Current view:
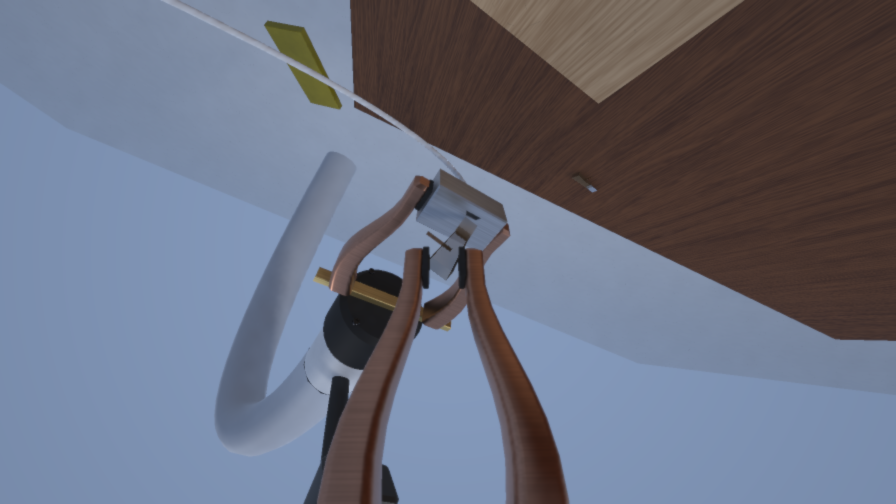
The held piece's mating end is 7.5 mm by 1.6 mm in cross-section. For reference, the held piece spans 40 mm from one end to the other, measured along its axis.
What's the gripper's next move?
Swing the held piece's tail end 22 degrees right and 7 degrees away from the camera, pivoting on its leading end. Twist it 2 degrees clockwise, as seen from its tail end. Shift the held piece 1.2 mm right and 1.5 mm toward the camera. Then slide it straight in.
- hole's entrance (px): (472, 216)
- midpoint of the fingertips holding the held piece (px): (444, 253)
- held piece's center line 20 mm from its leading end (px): (456, 243)
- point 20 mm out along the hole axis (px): (475, 240)
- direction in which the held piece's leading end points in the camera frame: [0.37, -0.53, 0.76]
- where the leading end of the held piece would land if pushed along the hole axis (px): (470, 219)
